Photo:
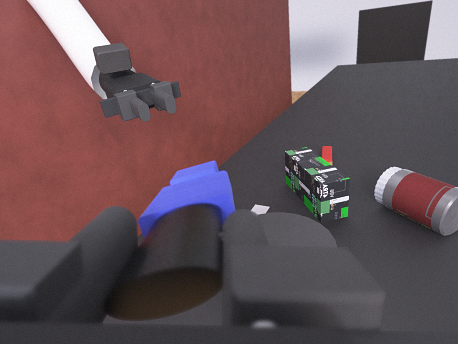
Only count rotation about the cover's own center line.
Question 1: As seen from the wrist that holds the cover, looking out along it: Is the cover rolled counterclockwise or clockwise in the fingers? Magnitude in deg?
18° counterclockwise
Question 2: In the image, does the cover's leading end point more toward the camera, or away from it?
away
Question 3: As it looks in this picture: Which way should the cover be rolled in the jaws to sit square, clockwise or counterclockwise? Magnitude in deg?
18° clockwise
